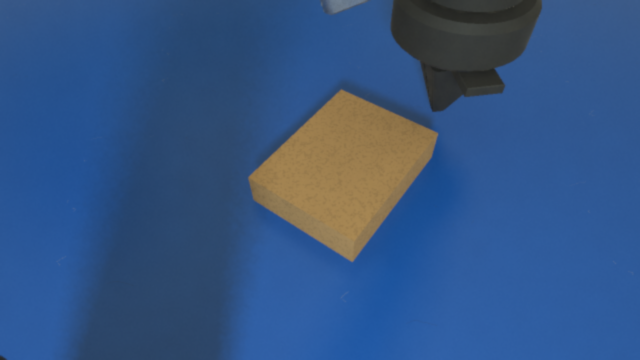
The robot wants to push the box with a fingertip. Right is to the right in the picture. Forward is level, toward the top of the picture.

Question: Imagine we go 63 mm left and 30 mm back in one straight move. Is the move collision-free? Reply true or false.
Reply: false
